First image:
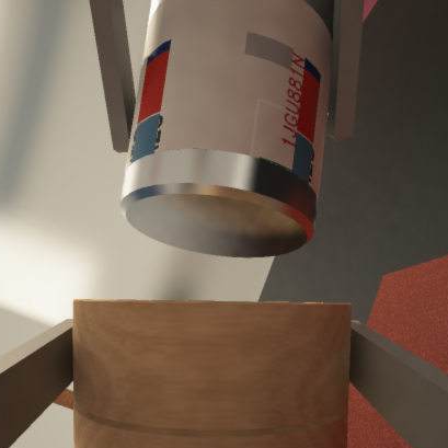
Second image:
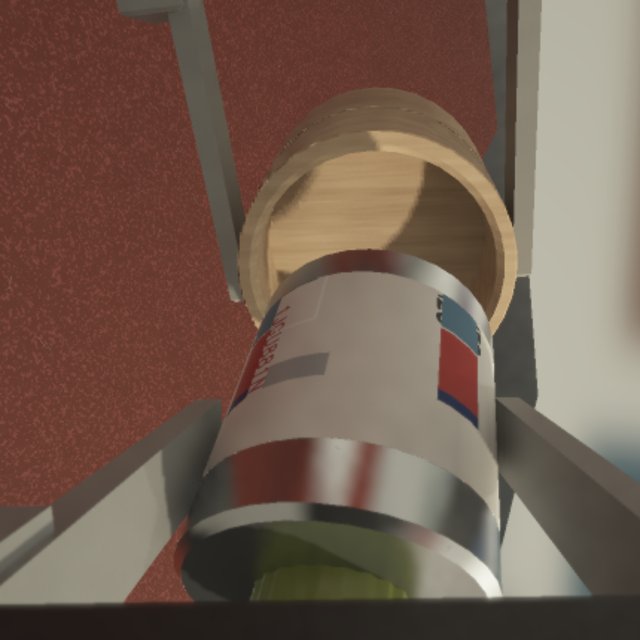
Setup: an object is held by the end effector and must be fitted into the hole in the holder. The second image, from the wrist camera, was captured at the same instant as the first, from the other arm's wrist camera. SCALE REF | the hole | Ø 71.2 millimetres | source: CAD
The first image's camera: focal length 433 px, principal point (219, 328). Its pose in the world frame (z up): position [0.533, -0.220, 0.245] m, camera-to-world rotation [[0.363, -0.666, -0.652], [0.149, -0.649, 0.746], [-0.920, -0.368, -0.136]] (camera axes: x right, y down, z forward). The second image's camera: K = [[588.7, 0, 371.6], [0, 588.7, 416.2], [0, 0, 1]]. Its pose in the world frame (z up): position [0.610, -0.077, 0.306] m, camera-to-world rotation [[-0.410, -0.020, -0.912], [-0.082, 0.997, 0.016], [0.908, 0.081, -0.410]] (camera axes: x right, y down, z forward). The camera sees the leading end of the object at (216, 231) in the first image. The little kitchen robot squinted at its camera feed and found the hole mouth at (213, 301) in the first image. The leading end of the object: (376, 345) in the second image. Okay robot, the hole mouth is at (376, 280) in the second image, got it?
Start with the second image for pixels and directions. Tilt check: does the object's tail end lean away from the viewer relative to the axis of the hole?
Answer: yes
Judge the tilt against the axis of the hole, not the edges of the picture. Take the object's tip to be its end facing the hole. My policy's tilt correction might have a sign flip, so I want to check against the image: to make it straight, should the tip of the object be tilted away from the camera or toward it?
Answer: The tip should be tilted away from the camera.
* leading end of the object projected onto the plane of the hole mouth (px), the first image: (215, 301)
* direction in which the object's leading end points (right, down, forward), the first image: [-0.13, 0.99, -0.10]
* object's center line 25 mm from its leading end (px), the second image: (366, 411)
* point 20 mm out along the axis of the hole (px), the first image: (214, 235)
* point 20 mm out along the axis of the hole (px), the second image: (376, 312)
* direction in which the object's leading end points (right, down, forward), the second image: [0.11, -0.74, 0.67]
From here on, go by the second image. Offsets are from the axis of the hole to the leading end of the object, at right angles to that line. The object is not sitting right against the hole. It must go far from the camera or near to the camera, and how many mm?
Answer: Near to the camera, by 8.8 mm.
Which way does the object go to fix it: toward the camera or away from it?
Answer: Toward the camera, 8.8 mm.
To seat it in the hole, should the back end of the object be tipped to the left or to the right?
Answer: right
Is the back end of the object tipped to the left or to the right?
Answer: left
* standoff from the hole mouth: 22.5 mm
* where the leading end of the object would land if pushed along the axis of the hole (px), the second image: (377, 307)
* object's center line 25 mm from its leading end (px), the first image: (225, 159)
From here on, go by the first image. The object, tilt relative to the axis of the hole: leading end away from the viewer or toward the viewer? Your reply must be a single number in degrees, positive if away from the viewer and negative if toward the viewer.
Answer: -9
